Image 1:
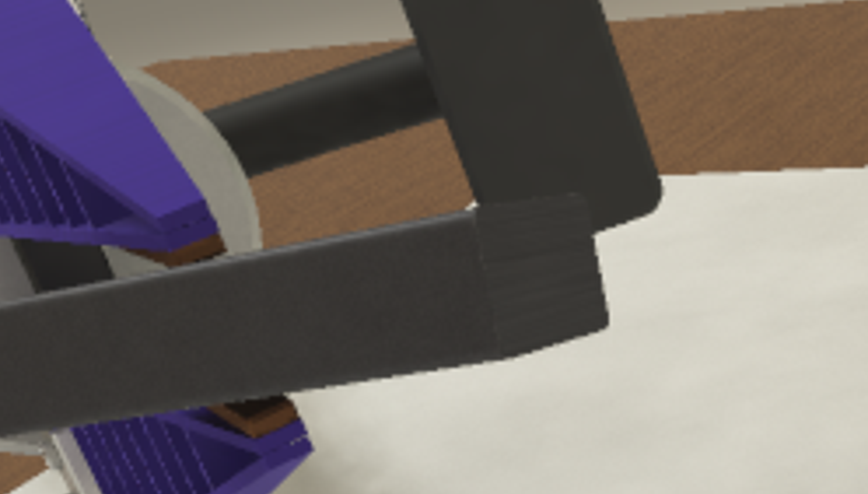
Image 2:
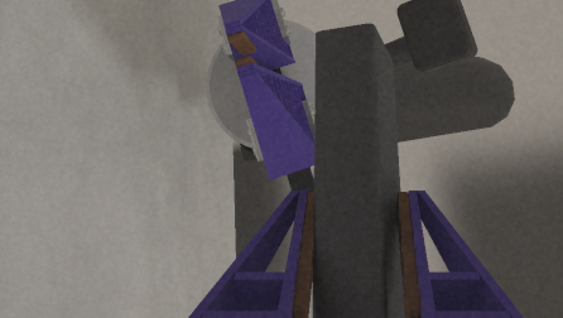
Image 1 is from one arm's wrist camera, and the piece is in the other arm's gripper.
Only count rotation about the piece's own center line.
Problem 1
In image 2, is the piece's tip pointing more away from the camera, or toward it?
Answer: Away
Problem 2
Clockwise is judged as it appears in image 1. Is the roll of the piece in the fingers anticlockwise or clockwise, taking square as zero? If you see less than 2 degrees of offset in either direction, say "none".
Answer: Clockwise
